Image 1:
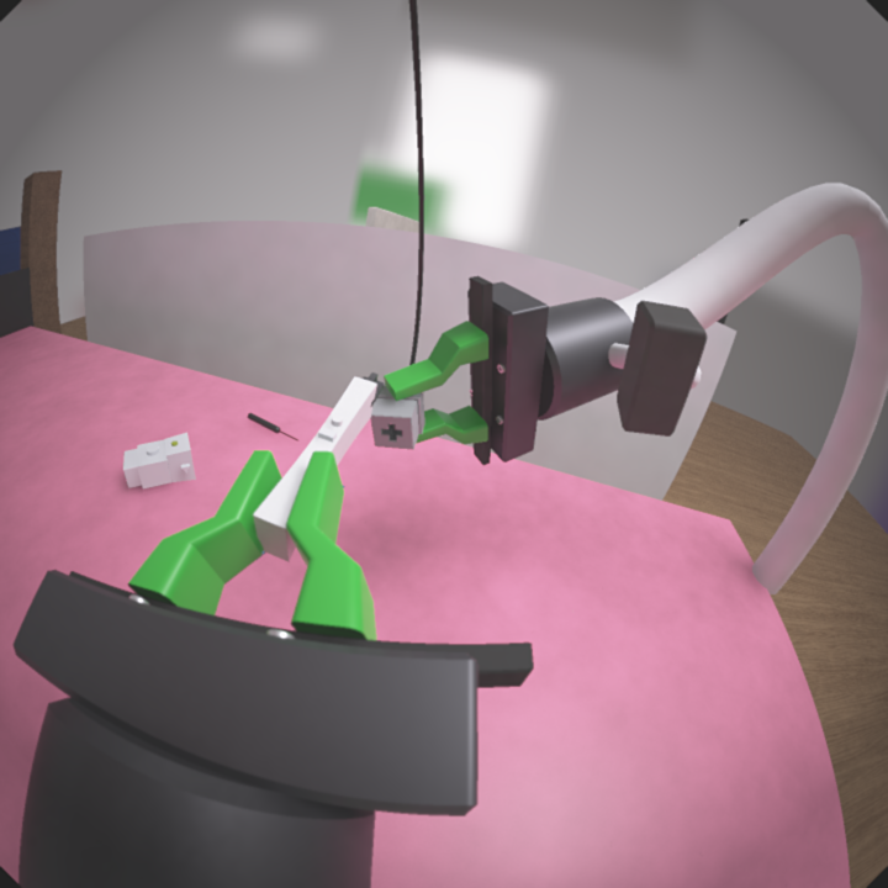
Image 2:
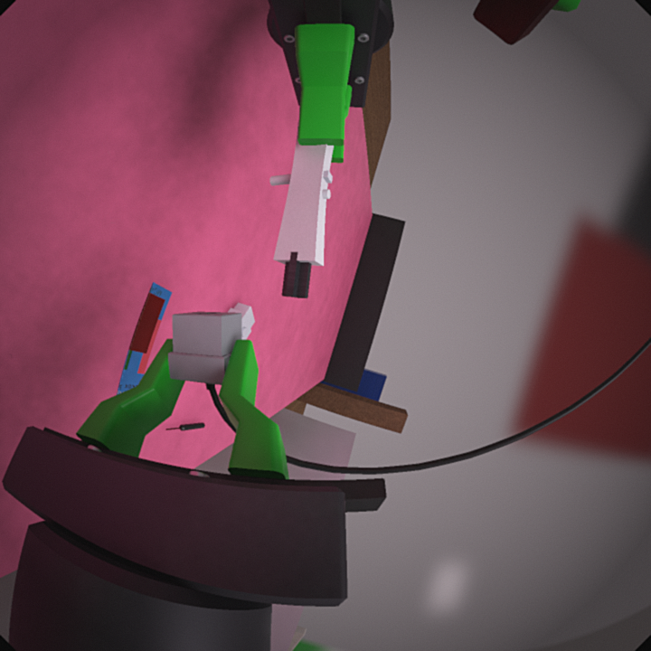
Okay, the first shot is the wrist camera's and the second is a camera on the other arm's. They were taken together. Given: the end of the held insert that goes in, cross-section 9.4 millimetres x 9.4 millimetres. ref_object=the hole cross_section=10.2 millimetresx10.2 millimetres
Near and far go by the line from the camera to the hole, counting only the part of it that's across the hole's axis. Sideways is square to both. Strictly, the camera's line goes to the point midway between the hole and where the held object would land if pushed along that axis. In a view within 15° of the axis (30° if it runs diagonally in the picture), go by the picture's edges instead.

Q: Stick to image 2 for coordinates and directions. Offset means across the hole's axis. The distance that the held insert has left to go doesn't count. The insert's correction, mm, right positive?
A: -32.3 mm

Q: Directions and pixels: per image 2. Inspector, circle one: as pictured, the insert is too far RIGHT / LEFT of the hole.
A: Right

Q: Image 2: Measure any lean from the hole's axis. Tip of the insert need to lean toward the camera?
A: No

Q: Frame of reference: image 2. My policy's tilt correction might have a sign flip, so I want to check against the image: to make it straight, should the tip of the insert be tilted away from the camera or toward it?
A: The tip should be tilted away from the camera.

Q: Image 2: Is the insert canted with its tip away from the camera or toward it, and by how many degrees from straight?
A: Tip toward the camera, 1.6°

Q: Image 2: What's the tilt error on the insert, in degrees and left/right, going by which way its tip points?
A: 4.7° left

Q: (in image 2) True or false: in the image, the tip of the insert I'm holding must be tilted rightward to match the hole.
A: True
